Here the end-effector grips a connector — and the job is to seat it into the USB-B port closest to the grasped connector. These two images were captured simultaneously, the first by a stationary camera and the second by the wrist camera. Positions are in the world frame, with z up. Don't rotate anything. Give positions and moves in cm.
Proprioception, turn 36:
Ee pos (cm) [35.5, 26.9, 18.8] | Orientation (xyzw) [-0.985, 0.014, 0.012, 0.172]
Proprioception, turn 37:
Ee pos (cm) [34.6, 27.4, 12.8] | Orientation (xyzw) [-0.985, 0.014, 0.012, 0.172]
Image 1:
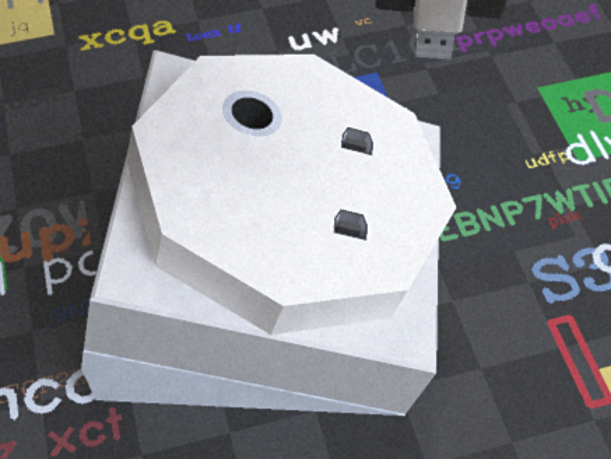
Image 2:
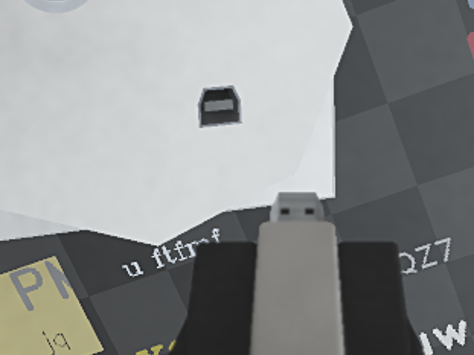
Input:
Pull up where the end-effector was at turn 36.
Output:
[35.5, 26.9, 18.8]
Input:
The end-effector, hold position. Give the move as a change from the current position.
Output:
[0.0, 0.0, 0.0]
